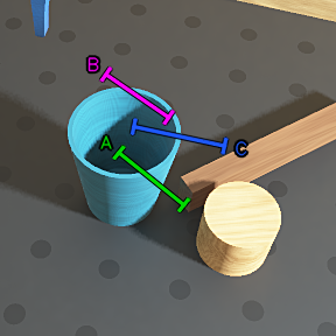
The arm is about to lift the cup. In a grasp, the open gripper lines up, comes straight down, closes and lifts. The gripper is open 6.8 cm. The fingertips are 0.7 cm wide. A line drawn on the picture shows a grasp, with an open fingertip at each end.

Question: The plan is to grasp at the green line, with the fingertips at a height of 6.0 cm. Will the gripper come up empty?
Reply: No.
